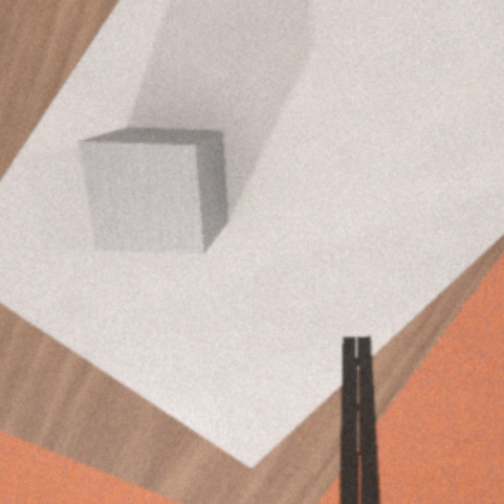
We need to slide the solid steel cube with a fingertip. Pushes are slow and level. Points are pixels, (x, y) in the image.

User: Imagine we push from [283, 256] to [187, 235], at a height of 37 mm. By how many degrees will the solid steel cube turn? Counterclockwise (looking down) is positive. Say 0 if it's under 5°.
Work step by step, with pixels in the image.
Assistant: In the image, it goes mostly left.
The center of mass is at [163, 187]. Projected to the push's height, it's at [154, 192].
The push's line passes below the center of mass.
Pushing left, below the center of mass, turns it clockwise.
Answer: -12
